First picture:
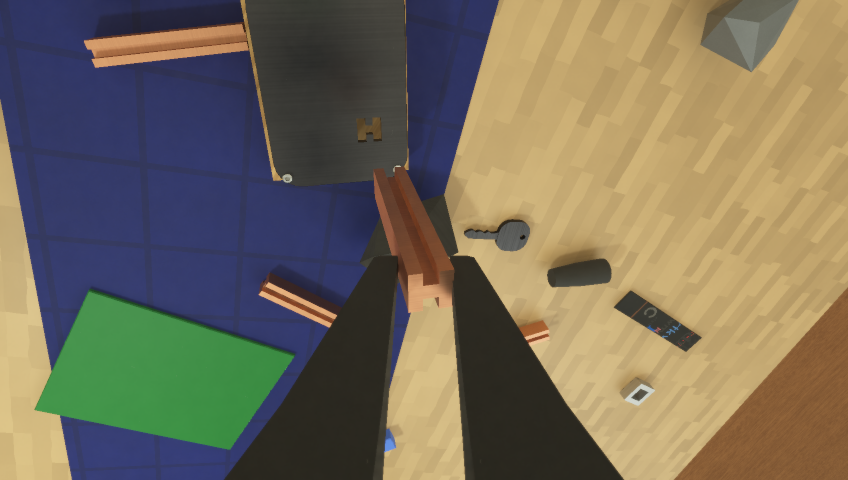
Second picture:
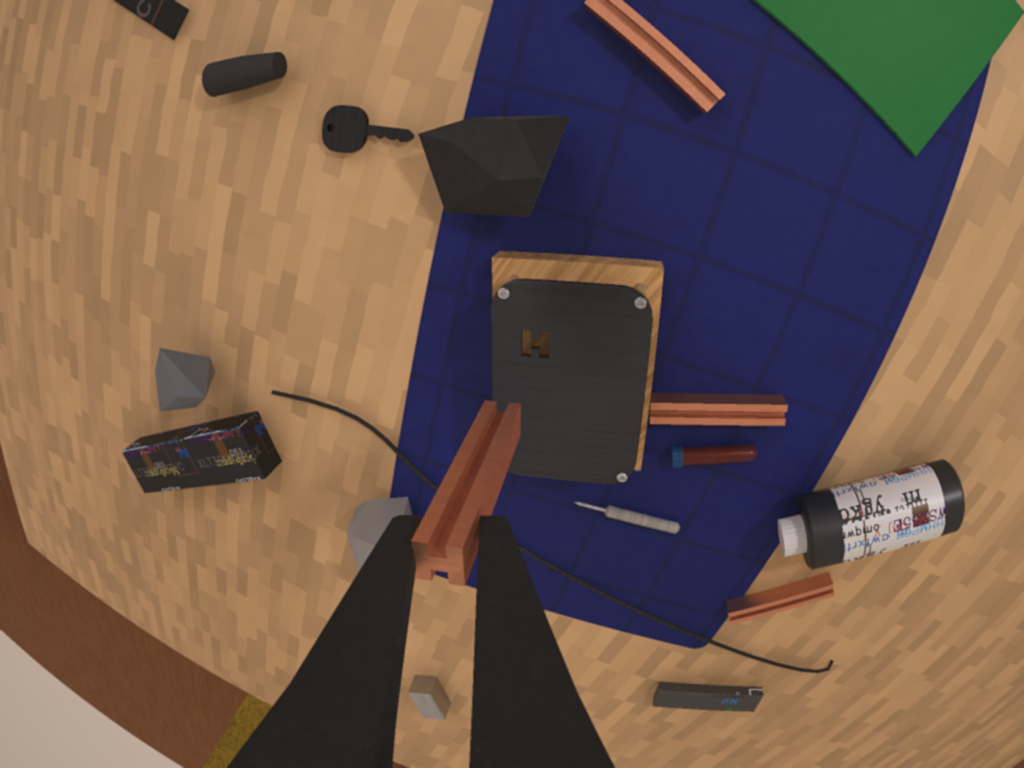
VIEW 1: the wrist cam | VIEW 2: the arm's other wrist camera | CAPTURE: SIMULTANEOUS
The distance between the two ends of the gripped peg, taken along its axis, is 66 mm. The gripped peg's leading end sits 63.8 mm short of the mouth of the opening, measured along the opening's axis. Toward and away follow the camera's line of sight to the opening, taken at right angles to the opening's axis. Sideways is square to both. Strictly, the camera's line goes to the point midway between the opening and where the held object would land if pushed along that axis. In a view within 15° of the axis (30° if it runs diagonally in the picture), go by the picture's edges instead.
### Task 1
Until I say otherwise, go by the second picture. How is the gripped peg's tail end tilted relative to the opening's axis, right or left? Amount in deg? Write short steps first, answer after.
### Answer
Tip at (502, 418)
50 mm back along its center line: (458, 518)
If it were straight, that would be at (458, 518)
The difference has a component of 0.2 px left
At about 4.29 px/mm, that's 0.2 / 4.29 = 0.0 mm
Its tail end leans asin(0.0 / 50) = 0° that way
Answer: 0°
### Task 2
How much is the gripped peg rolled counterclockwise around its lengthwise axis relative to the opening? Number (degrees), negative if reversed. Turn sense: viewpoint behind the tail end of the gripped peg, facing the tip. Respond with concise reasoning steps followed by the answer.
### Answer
Across its tip, its midline runs from (485, 416) to (520, 419)
Matched to the opening, that would run from (485, 416) to (520, 419)
So it's rolled about 0°
Answer: 0
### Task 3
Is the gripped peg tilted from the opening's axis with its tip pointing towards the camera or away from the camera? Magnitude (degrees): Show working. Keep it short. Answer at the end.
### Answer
If it were straight, the gripped peg would be seen about 31° from end-on
It's seen about 31° from end-on
Its tail end leans 31 - 31 = 0°
Answer: 0°
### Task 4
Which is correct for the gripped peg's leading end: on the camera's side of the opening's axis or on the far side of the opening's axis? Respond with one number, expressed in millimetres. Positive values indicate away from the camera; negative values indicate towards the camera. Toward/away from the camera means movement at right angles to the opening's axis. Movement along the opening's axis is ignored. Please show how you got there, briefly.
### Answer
The second picture: tip at (502, 418), opening at (535, 344)
The first picture: tip at (389, 182), opening at (369, 130)
Let g be the gap along the axis, d the offset away from the second picture's camera, and s the offset to the right in the second picture
s ≈ 0.1 mm
In the second picture it looks 24.6 mm out along the axis: 0.38 g + 0.92 d = 24.6
In the first picture it looks 19.4 mm out along the axis: 0.31 g - 0.75 d - 0.58 s = 19.4
Solving: g = 63.8 mm, d = 0.4 mm
Answer: 0.4
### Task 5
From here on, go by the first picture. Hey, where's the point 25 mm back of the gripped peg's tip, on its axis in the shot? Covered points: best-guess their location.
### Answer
(401, 213)
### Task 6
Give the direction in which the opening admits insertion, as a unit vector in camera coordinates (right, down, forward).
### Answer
[-0.21, -0.50, 0.84]
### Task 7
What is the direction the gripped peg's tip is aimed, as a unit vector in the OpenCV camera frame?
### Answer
[-0.21, -0.50, 0.84]
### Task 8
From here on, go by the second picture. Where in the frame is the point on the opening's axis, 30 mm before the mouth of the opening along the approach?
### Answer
(522, 373)
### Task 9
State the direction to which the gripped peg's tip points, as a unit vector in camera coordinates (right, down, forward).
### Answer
[0.19, -0.43, 0.88]
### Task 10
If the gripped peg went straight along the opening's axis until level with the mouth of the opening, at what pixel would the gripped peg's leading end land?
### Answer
(535, 344)
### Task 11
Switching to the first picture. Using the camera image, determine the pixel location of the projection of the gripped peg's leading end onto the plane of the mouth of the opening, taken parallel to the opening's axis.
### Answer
(369, 129)
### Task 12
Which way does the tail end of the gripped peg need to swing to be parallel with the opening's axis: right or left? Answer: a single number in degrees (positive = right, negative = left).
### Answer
0
